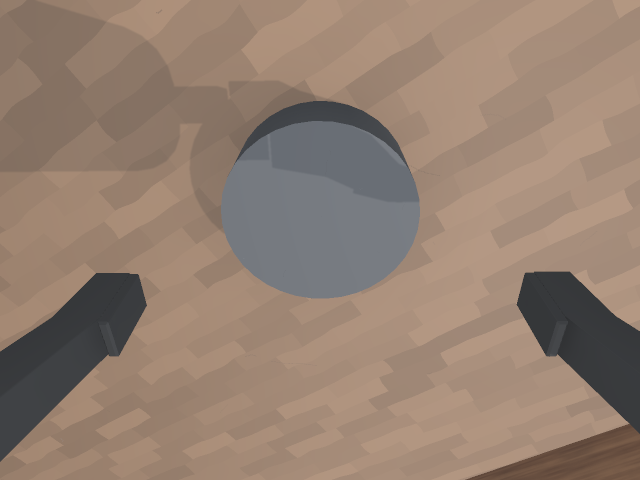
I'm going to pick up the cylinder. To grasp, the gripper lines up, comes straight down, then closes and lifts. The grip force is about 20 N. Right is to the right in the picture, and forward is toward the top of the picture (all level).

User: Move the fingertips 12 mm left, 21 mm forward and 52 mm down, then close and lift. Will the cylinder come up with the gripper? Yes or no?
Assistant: No

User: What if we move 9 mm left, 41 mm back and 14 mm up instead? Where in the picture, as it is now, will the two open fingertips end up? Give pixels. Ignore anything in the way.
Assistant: (120, 440) and (470, 441)

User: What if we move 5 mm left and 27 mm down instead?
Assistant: (158, 237) and (472, 236)

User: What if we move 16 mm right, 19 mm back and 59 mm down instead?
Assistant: (247, 238) and (495, 236)

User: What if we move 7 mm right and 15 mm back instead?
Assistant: (178, 335) and (531, 334)

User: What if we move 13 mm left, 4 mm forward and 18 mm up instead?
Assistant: (53, 321) and (493, 320)

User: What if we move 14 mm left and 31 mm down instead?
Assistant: (135, 230) and (438, 228)
